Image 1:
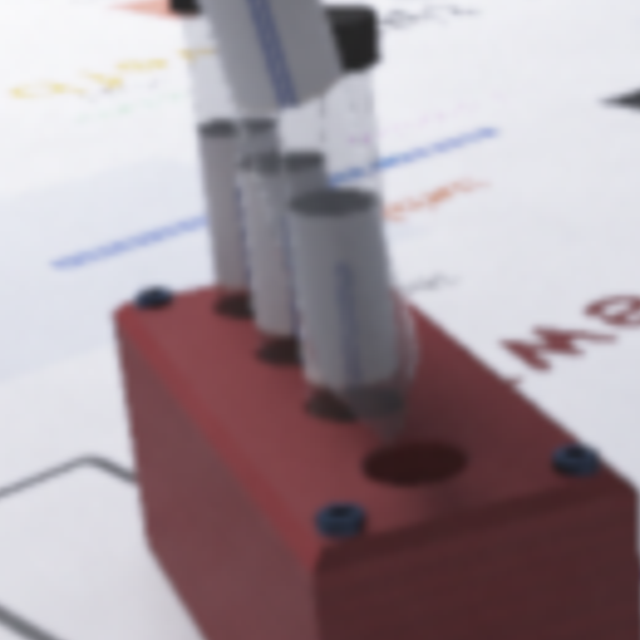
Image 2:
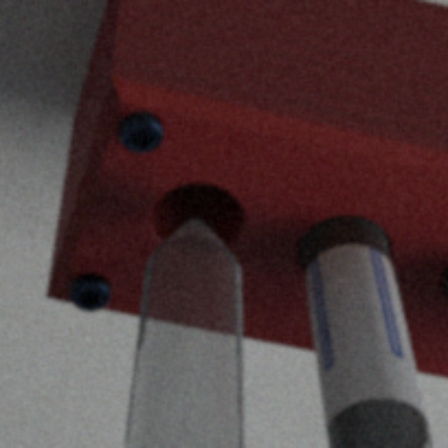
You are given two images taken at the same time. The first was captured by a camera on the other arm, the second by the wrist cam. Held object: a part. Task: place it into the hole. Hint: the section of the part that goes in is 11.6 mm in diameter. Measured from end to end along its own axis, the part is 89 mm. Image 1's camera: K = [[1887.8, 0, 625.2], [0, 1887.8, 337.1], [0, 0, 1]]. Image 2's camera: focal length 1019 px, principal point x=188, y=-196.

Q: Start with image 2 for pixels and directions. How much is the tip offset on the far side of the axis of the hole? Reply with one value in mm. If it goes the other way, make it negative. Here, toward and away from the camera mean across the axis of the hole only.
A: -3.5
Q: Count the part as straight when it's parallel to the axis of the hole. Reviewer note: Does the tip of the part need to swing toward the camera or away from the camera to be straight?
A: The tip needs to swing 13° toward the camera.
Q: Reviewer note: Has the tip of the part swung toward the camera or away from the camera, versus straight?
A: The tip has swung 13° away from the camera.
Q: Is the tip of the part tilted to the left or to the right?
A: The tip is tilted to the right.
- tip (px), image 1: x=389, y=433
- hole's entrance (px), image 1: x=415, y=461
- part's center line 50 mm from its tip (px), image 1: x=271, y=34
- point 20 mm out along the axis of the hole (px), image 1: x=401, y=302
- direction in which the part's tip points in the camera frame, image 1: [0.18, 0.84, 0.52]
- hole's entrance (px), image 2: x=197, y=221
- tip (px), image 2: x=195, y=229
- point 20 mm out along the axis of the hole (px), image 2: x=199, y=349
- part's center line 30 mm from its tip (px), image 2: x=187, y=400
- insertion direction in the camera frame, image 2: [0.00, -0.38, 0.93]
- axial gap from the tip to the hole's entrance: 5.0 mm
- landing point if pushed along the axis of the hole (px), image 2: x=195, y=200
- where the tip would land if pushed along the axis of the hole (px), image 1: x=393, y=472
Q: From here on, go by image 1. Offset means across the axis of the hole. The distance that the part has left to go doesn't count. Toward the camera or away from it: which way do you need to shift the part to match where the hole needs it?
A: Away
